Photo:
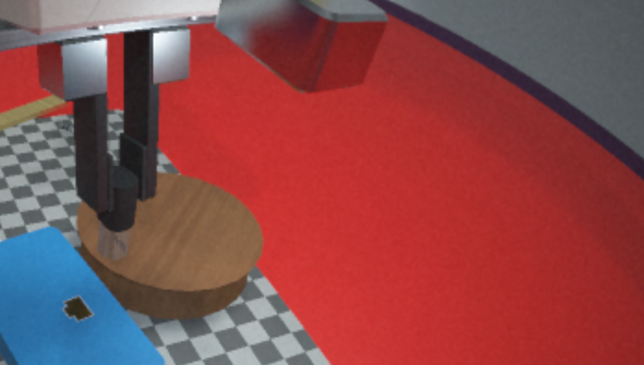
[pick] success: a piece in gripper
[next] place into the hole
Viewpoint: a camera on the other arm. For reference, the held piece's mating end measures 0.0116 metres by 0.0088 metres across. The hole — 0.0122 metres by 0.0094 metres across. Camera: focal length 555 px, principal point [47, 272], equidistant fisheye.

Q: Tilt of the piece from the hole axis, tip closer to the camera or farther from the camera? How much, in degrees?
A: 0.0°
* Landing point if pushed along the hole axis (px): [106, 305]
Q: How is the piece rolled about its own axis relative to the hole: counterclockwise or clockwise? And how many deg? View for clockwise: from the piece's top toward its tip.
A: Clockwise, 0.6°
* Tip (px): [112, 250]
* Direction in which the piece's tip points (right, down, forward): [0.00, 0.73, 0.68]
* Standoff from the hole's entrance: 31 mm
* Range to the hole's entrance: 23.8 cm
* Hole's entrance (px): [78, 308]
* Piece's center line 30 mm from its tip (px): [118, 187]
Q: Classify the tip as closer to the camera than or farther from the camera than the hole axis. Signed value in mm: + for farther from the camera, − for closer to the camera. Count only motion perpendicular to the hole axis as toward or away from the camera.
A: 3
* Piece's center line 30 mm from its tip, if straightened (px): [118, 187]
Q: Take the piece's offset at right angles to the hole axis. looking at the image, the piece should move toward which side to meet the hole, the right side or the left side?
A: the left side
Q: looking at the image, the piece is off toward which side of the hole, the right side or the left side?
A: the right side
